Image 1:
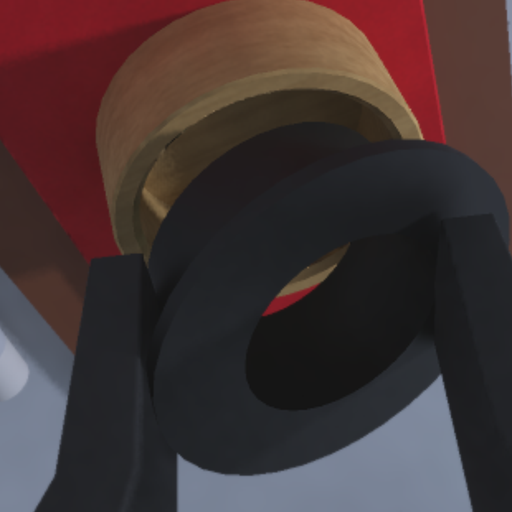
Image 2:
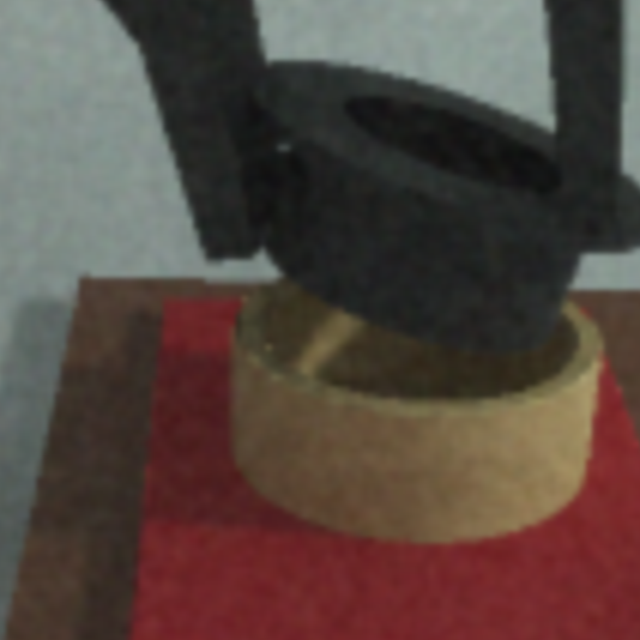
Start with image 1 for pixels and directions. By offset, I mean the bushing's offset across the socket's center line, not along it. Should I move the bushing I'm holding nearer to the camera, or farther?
I should move it nearer.
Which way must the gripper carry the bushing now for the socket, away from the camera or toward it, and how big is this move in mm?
Toward the camera, 1 mm.
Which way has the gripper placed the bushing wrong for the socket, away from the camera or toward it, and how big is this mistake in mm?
Away from the camera, 1 mm.
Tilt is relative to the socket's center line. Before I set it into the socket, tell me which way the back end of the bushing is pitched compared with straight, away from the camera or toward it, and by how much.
Toward the camera by 3°
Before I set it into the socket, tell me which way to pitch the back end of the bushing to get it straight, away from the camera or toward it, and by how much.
Away from the camera by 3°
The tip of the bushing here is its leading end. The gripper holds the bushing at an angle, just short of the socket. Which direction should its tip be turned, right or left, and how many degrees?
Right, 15 degrees
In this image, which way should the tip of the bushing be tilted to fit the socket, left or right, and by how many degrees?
Right, 15 degrees
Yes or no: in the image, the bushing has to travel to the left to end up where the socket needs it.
No
